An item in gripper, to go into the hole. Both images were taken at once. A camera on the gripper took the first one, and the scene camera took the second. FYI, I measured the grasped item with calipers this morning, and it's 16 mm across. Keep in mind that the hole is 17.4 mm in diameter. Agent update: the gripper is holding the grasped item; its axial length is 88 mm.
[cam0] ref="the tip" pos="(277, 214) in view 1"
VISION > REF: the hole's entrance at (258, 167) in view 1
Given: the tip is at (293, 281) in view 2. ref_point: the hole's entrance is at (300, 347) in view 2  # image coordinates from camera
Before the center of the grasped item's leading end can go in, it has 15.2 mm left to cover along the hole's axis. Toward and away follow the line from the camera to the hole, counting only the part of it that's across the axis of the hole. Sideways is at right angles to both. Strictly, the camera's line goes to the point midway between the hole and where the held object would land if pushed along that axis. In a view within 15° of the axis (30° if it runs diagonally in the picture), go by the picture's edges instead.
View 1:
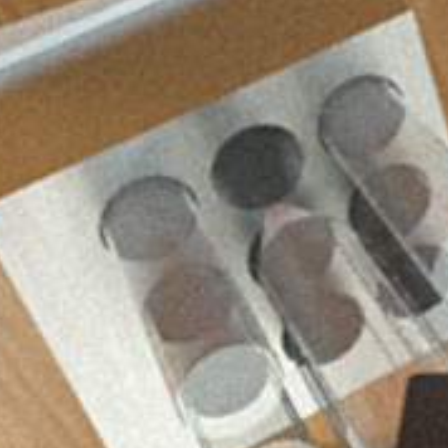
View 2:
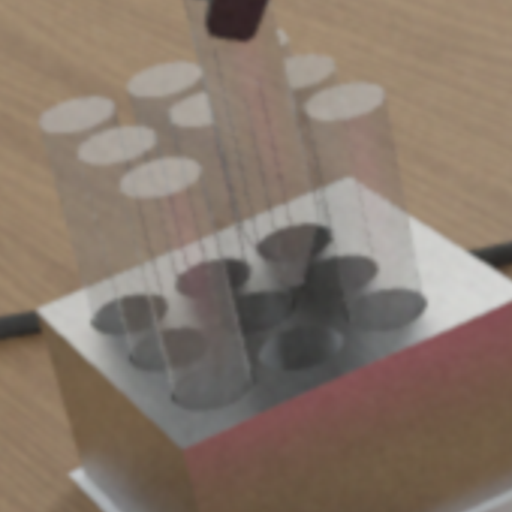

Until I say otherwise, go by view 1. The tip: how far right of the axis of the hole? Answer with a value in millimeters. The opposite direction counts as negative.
-2
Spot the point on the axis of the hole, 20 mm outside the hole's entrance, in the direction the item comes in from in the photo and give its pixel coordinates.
(295, 225)
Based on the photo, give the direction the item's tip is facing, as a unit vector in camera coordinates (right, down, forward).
[-0.44, -0.39, 0.81]
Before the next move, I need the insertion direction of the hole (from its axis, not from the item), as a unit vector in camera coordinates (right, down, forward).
[-0.43, -0.41, 0.81]
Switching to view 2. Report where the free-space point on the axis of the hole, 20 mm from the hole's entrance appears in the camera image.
(282, 263)
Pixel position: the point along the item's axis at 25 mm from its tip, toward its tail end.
(268, 173)
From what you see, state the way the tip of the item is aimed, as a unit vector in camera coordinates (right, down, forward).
[0.21, 0.82, 0.54]
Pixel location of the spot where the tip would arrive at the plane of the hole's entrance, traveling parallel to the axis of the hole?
(308, 345)
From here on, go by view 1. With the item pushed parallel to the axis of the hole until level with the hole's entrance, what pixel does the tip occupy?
(249, 170)
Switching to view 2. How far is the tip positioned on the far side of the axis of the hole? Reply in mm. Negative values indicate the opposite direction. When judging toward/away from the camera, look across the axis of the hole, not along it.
0
